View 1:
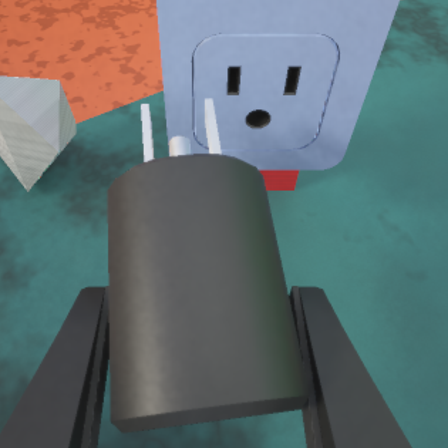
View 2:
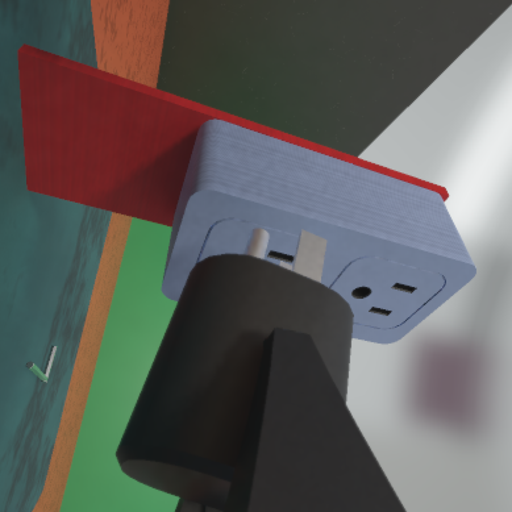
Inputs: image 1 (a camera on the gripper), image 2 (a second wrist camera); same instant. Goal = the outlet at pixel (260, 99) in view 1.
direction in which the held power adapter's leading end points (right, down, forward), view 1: [-0.12, -0.87, 0.48]
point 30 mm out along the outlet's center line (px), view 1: (274, 205)

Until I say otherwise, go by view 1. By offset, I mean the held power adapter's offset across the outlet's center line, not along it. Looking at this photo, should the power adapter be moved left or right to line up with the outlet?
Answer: It should be moved right.

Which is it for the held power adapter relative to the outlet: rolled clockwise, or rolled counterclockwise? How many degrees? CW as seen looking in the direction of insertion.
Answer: 0°

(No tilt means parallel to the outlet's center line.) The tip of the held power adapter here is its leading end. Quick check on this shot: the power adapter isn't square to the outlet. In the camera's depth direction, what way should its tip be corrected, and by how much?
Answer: Away from the camera, 12°
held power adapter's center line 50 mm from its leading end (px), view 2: (230, 455)
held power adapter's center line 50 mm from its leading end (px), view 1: (206, 376)
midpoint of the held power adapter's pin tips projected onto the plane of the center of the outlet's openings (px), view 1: (179, 100)
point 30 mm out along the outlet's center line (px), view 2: (257, 359)
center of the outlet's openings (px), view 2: (255, 267)
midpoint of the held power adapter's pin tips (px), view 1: (178, 124)
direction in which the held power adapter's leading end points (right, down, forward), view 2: [0.23, -0.77, 0.60]
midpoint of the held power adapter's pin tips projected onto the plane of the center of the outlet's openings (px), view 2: (280, 220)
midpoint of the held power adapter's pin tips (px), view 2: (282, 243)

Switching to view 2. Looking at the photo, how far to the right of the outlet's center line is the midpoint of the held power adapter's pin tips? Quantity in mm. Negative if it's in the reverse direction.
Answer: 7.2
